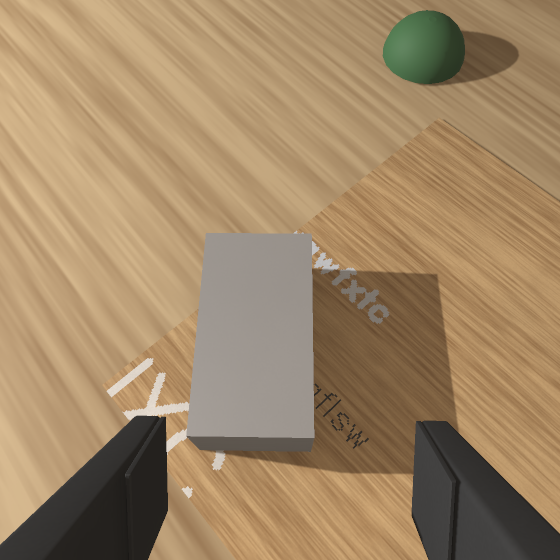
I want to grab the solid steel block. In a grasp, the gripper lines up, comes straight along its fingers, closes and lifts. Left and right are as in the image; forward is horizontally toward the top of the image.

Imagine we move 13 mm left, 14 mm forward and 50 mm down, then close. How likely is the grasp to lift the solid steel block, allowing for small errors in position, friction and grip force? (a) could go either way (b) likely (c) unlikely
c
